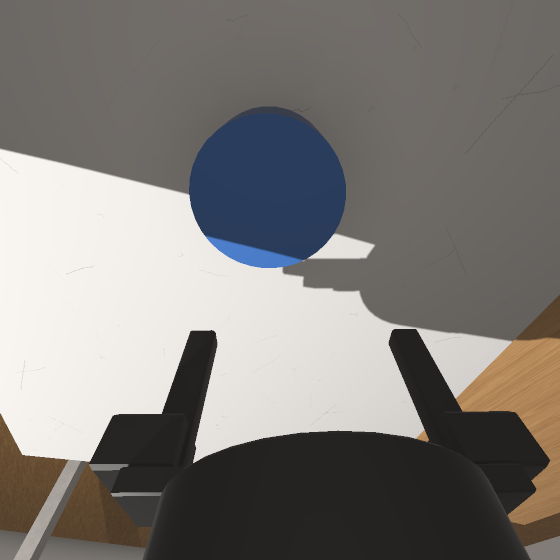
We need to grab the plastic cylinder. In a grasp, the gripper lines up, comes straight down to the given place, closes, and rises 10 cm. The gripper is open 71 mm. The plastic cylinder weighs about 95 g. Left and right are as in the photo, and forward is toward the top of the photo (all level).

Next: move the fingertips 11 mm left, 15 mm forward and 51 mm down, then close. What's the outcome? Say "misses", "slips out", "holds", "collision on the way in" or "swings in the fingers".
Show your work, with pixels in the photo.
Open fingertips: (210, 245) and (344, 244)
Their height above the table: 12 mm
Way in: clear.
The fingers overlap it by 22 mm from their tips.
They meet a corner or a slope.
That's too steep for friction to hold.
Answer: slips out

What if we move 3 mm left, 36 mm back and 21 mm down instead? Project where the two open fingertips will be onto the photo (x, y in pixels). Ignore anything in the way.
(227, 355) and (357, 354)

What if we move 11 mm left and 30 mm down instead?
(206, 292) and (348, 291)

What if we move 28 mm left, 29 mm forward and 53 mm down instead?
(174, 219) and (313, 219)

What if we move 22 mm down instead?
(225, 302) and (374, 301)

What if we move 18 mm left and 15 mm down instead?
(184, 311) and (339, 310)

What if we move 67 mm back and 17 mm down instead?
(236, 395) and (355, 394)

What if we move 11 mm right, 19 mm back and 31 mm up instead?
(239, 435) and (434, 434)
